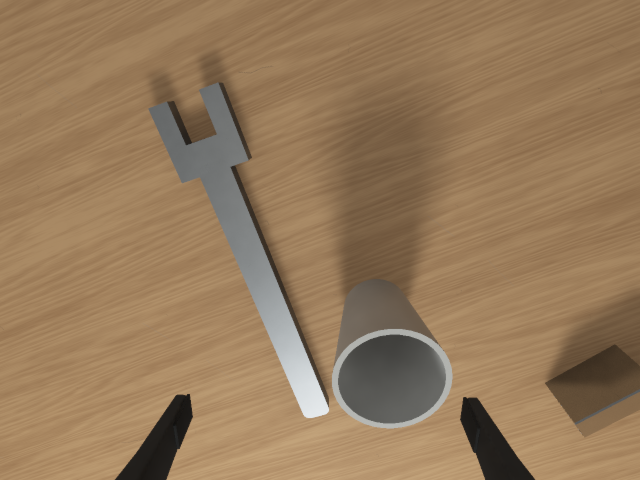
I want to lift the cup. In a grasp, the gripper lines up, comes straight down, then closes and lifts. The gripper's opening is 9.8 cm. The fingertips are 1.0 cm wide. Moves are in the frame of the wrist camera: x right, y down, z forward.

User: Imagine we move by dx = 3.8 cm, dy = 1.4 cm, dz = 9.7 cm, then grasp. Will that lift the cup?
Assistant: Yes.

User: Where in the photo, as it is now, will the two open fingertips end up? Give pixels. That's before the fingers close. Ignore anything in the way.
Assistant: (304, 363) and (469, 364)

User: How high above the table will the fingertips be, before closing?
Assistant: 6.3 cm

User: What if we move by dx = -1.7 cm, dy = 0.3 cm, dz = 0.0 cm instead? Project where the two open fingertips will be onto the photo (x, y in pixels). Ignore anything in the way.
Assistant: (145, 412) and (414, 415)

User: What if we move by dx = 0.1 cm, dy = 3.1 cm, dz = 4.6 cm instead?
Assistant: (223, 431) and (430, 433)

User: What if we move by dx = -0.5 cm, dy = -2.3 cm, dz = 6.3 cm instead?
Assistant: (219, 312) and (409, 314)

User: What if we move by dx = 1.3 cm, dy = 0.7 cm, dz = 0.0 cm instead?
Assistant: (226, 423) and (496, 426)

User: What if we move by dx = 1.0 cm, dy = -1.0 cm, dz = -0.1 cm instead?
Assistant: (217, 378) and (490, 380)

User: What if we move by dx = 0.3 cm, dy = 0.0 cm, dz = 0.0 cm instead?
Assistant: (199, 405) and (469, 408)

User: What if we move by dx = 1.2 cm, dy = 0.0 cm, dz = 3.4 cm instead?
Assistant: (241, 375) and (462, 377)
